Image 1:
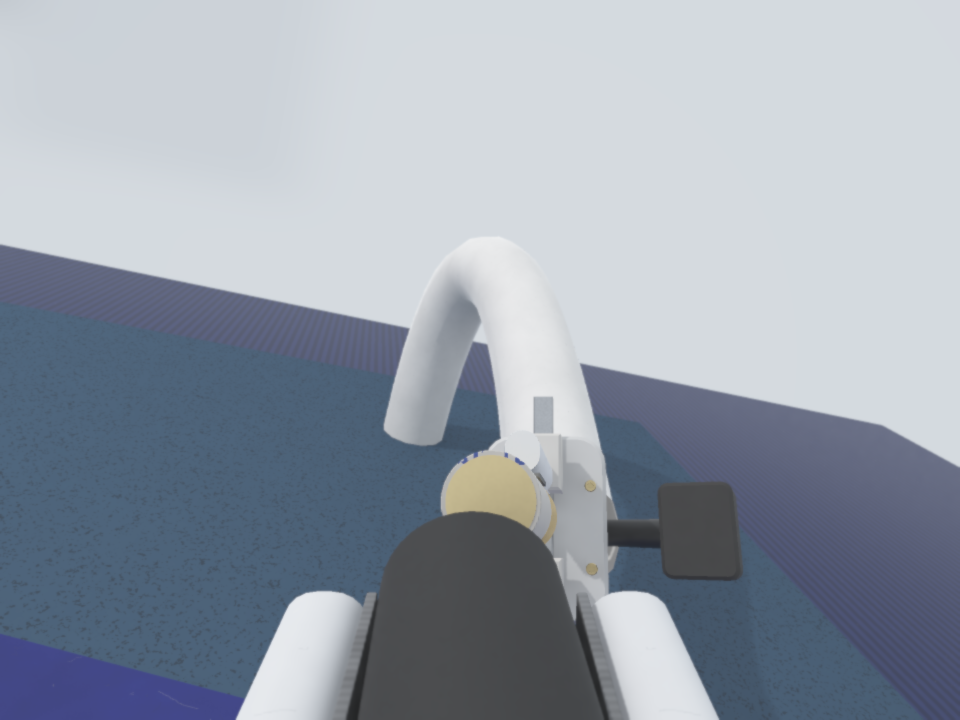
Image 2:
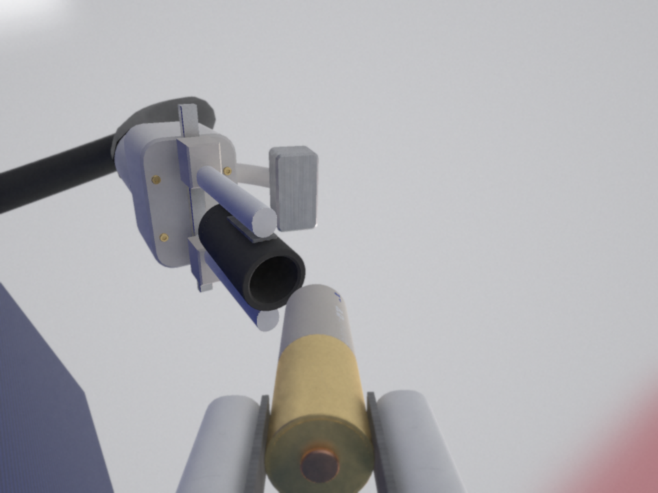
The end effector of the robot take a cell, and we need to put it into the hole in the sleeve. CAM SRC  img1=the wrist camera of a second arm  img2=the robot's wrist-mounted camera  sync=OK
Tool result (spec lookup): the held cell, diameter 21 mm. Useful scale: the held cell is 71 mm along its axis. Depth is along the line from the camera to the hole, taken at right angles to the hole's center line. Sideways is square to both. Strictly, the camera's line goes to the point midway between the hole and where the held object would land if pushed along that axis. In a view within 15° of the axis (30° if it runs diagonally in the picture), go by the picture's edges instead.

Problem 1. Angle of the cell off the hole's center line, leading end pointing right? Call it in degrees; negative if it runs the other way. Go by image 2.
16
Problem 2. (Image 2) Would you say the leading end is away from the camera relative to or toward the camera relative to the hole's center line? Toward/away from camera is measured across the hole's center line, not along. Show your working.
Image 2: leading end at (315, 312), hole at (275, 281)
Image 1: leading end at (490, 501), hole at (471, 592)
Let g be the gap along the axis, d the offset away from image 2's camera, and s the offset to the right in image 2
s ≈ 2.8 mm
In image 2 it looks 17.2 mm out along the axis: 0.64 g + 0.77 d - 0.01 s = 17.2
In image 1 it looks 5.2 mm across the axis (right is positive): -0.78 d + 0.63 s = 5.2
Solving: g = 32.2 mm, d = -4.4 mm
Answer: Toward
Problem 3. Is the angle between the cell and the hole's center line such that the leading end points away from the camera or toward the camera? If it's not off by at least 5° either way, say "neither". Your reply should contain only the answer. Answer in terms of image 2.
Away
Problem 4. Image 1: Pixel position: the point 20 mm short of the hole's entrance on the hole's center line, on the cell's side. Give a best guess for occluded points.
(467, 529)
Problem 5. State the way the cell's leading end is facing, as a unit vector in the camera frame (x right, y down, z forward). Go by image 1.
[-0.16, -0.28, -0.95]
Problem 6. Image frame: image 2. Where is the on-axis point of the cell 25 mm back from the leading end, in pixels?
(316, 348)
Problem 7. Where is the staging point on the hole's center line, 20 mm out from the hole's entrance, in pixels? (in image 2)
(299, 306)
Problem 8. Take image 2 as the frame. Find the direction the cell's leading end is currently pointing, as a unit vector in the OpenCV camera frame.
[-0.03, -0.25, 0.97]
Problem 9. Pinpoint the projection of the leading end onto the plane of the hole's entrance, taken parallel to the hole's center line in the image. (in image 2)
(274, 270)
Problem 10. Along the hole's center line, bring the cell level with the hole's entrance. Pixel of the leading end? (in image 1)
(504, 593)
